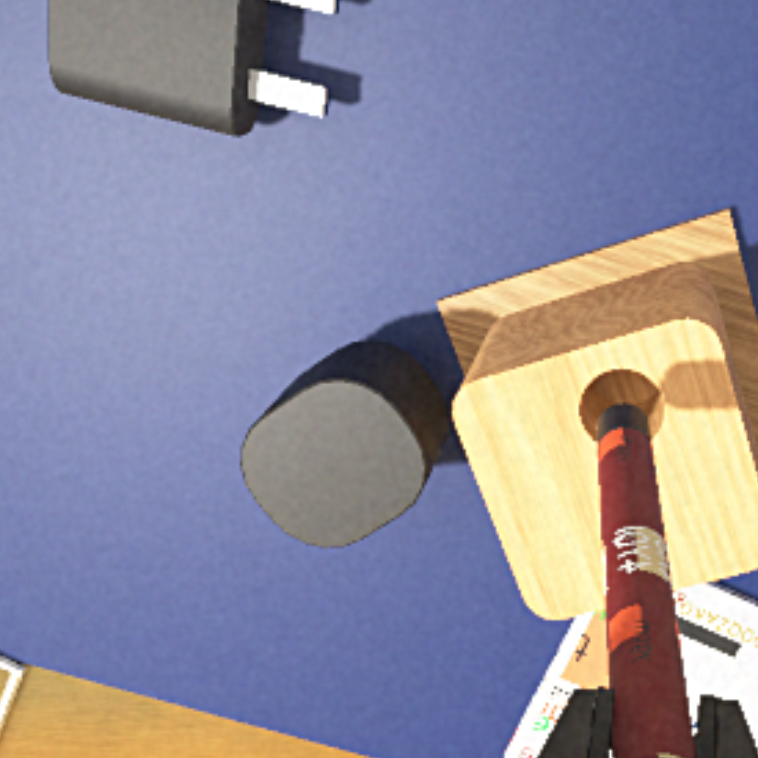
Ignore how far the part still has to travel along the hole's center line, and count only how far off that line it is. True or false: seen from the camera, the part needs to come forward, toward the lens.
False
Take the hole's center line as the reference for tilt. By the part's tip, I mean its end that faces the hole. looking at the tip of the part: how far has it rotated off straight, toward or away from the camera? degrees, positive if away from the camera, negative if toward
-4.1°
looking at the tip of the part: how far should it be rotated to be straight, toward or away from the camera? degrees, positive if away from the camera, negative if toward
+4.1°
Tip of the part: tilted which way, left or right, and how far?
4.8° to the left
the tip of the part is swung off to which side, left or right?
left
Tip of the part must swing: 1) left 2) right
2
